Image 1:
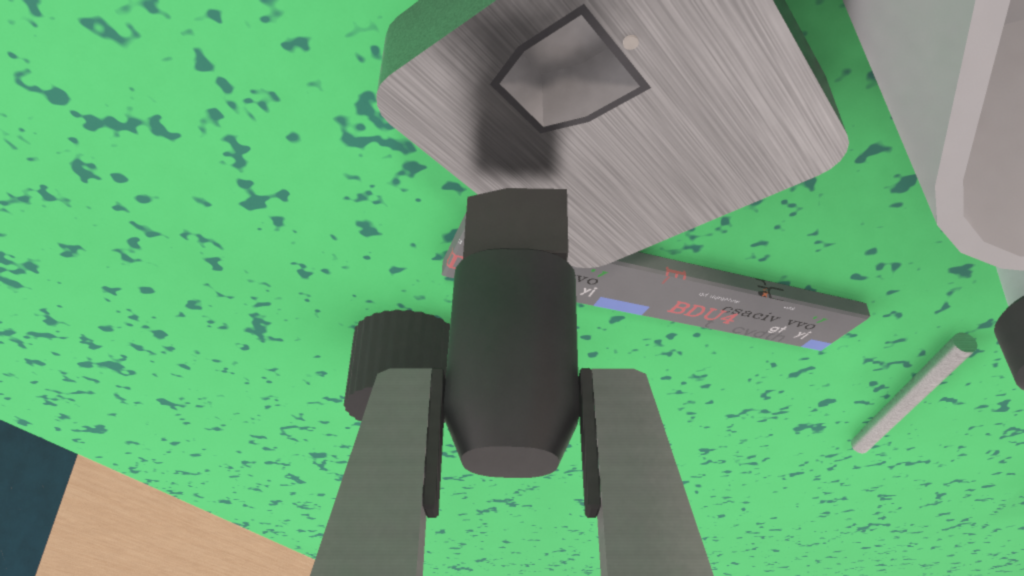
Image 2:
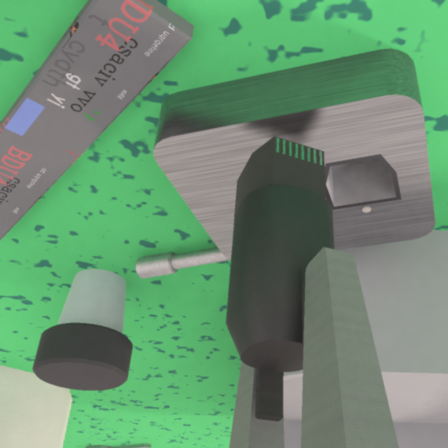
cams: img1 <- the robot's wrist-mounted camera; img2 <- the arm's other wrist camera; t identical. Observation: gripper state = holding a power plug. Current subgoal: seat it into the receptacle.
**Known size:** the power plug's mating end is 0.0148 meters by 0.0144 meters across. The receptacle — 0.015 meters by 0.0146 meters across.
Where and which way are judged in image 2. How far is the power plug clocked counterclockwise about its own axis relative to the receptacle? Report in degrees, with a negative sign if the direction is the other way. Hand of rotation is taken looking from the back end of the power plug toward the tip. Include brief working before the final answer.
Across its tip, its midline runs from (249, 156) to (317, 176)
Matched to the receptacle, that would run from (249, 172) to (320, 160)
So it's rolled about 38° clockwise
So: -38
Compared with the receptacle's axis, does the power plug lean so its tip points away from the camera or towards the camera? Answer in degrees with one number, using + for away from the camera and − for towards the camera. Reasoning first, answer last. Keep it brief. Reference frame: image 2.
Tip at (284, 166)
30 mm back along its center line: (281, 303)
If it were straight, that would be at (283, 306)
The difference has a component of 2.5 px towards the camera
At about 2.69 px/mm, that's 2.5 / 2.69 = 0.9 mm
Its back end leans asin(0.9 / 30) = 2° that way, so its tip points away from the camera
So: 2
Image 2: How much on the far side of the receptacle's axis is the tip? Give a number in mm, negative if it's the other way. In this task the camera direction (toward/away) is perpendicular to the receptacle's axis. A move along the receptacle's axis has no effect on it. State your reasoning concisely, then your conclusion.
Image 2: tip at (284, 166), receptacle at (359, 183)
Image 1: tip at (516, 217), receptacle at (565, 80)
Let g be the gap along the axis, d the offset away from image 2's camera, and s the offset to the right in image 2
s ≈ -15.5 mm
In image 2 it looks -4.5 mm out along the axis: 0.79 g + 0.61 d + 0.05 s = -4.5
In image 1 it looks -8.9 mm across the axis (right is positive): 0.93 d - 0.36 s = -8.9
Solving: g = 7.3 mm, d = -15.6 mm
So: -15.6
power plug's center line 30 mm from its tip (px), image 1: (511, 395)
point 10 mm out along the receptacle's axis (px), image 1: (568, 132)
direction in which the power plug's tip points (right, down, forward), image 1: [0.02, -0.84, 0.55]
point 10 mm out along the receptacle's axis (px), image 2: (362, 219)
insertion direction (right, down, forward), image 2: [0.00, -0.83, 0.56]
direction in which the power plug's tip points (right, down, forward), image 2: [0.01, -0.81, 0.59]
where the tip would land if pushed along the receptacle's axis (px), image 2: (284, 139)
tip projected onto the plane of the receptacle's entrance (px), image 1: (516, 182)
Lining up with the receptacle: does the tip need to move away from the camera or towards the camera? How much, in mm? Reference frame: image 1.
towards, 20.5 mm
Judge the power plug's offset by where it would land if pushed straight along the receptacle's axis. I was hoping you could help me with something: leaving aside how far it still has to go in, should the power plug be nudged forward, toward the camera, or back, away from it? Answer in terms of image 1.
forward
